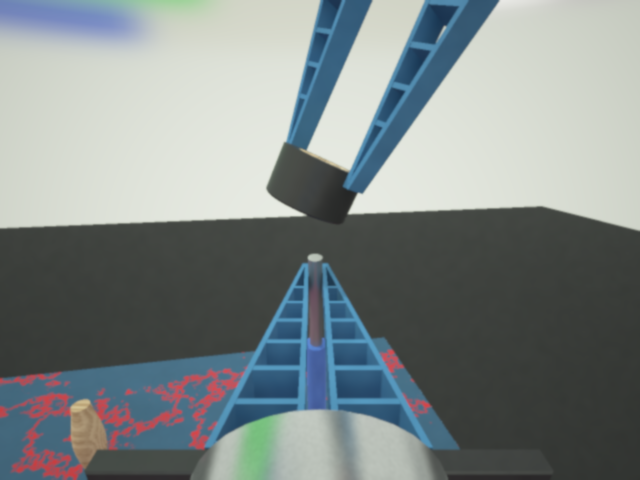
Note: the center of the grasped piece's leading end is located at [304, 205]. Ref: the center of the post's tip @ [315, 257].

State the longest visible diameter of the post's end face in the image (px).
15 px

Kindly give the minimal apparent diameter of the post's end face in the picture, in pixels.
7 px

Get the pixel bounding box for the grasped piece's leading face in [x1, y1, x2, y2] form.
[265, 187, 343, 225]

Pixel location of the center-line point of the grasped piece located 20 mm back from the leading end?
[324, 162]

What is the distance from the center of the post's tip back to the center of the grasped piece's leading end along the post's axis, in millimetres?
27 mm

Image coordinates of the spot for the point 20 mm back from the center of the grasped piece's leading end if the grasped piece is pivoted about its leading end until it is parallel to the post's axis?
[303, 159]

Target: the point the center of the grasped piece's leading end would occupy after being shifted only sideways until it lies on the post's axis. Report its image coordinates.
[314, 204]

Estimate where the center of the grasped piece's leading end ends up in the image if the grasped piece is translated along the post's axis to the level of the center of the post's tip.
[306, 258]

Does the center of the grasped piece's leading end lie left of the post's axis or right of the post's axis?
left

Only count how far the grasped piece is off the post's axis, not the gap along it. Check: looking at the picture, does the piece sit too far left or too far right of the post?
Too far left

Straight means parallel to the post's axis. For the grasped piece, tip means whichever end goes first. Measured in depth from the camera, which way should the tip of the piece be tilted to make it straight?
Away from the camera

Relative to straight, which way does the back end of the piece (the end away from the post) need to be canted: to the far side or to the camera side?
Camera side

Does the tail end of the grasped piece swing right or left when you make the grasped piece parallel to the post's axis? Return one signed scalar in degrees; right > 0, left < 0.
-24.7

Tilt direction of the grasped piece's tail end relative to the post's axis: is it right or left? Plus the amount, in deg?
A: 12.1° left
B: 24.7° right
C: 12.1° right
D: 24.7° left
B

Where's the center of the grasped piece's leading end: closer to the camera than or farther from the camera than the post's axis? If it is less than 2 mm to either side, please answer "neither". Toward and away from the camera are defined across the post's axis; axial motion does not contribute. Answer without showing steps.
neither
